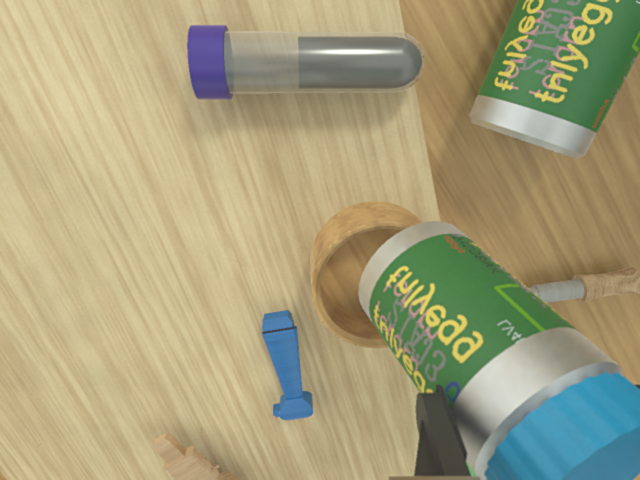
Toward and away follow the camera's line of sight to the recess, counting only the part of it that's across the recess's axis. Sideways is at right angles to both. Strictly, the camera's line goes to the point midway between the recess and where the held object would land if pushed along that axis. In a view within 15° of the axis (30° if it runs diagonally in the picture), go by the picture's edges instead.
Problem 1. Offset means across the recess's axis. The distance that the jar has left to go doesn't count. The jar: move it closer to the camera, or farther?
Farther
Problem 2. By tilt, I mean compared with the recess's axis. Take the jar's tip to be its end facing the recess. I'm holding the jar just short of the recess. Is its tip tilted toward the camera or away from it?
Toward the camera.
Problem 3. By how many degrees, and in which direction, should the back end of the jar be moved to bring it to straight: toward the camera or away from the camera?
20°, toward the camera
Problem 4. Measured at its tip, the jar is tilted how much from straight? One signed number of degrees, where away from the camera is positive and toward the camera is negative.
-20°
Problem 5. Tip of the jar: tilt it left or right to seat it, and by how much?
Right by 11°
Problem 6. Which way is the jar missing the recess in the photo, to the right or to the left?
It's missing it to the right.
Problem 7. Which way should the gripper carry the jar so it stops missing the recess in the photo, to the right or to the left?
It should carry it to the left.
